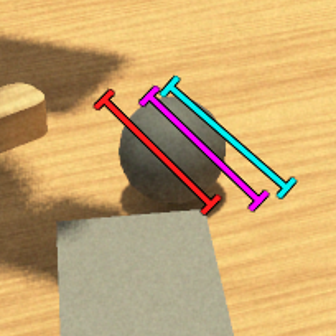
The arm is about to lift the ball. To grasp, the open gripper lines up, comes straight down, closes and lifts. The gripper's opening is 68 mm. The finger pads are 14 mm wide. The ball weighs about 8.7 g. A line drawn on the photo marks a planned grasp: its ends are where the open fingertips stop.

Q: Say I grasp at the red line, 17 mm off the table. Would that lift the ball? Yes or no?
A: Yes
